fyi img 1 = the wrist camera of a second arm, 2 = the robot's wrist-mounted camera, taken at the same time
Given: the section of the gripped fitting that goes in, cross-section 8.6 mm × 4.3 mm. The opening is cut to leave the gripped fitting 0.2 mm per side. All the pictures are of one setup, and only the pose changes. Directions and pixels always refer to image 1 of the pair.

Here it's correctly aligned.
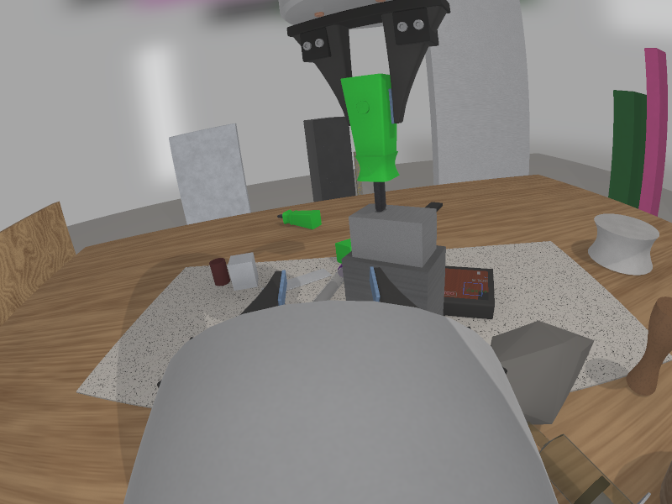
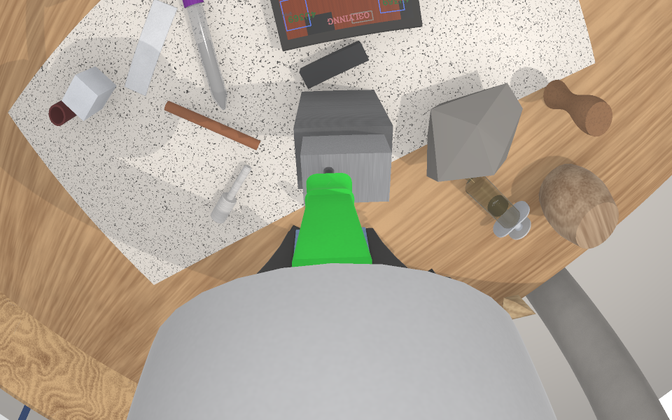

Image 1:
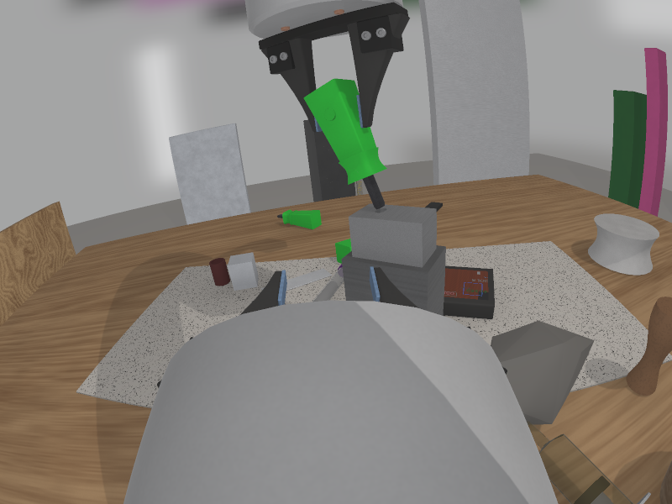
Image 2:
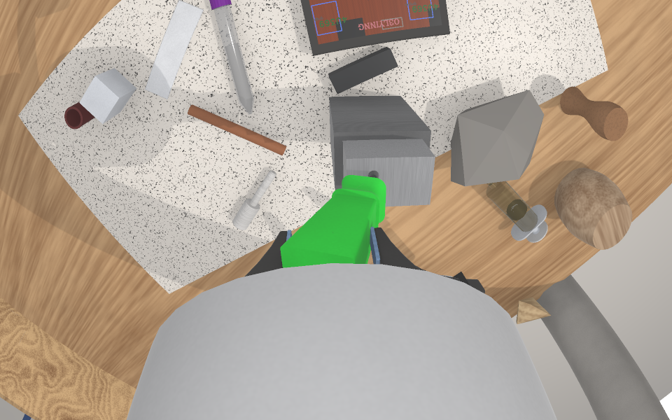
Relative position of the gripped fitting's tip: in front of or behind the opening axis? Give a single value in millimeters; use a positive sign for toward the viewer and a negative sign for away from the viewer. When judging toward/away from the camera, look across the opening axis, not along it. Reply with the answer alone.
0.0
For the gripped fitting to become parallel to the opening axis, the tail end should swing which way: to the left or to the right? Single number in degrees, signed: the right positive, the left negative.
+18
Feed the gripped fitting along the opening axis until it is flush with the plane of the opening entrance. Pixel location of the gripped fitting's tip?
(380, 210)

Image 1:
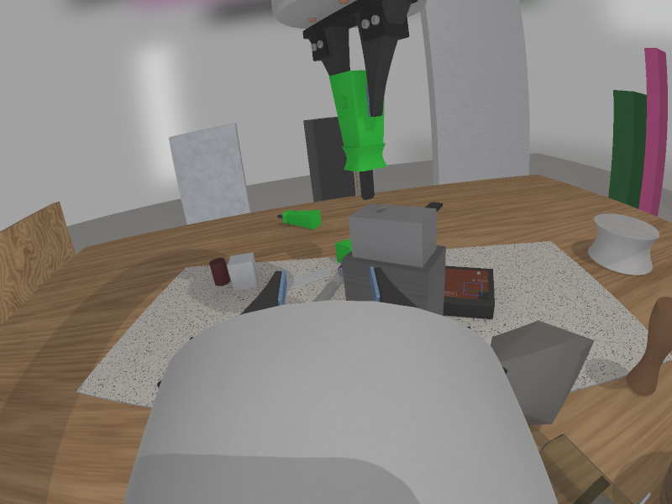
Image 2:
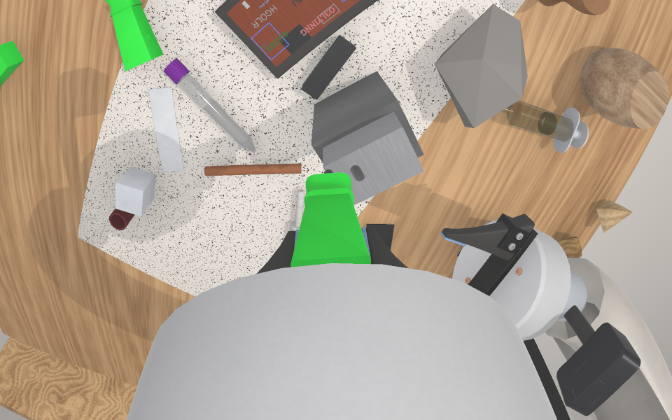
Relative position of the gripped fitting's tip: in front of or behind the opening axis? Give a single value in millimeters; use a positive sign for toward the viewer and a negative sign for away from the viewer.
-11.9
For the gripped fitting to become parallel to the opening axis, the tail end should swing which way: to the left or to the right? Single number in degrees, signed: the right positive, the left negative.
0
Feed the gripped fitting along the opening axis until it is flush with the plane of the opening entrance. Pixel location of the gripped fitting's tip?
(368, 205)
